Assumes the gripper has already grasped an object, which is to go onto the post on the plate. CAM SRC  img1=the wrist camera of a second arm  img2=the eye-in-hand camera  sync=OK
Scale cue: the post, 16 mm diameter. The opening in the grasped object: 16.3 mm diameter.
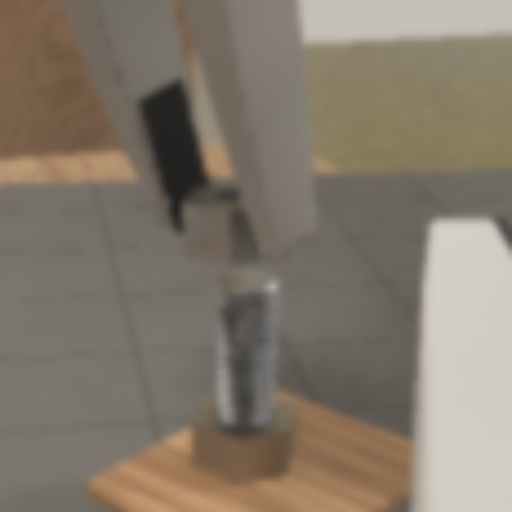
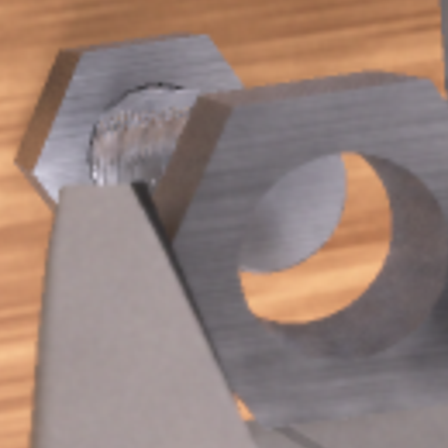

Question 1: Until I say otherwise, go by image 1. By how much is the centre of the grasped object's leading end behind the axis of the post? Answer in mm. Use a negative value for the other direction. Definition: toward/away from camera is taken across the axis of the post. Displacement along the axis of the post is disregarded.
-1.3

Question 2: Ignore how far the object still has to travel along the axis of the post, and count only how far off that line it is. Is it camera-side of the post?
Yes.

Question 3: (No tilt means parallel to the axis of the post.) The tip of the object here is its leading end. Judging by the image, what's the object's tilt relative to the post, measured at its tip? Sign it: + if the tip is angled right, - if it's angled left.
4°

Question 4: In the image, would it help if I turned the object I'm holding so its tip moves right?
No

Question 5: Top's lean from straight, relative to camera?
4° away from the camera.

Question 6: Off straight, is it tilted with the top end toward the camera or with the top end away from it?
Top away

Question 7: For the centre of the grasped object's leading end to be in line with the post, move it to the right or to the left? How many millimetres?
right, 1.9 mm
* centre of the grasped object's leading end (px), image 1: (242, 248)
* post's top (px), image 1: (248, 279)
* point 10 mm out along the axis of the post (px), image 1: (249, 242)
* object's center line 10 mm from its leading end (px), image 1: (240, 209)
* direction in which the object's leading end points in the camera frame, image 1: [0.05, 0.94, 0.34]
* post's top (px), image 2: (268, 192)
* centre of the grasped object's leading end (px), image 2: (297, 230)
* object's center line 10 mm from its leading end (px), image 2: (331, 250)
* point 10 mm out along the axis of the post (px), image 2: (308, 206)
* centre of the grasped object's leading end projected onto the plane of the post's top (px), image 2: (263, 217)
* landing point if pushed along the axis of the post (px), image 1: (241, 281)
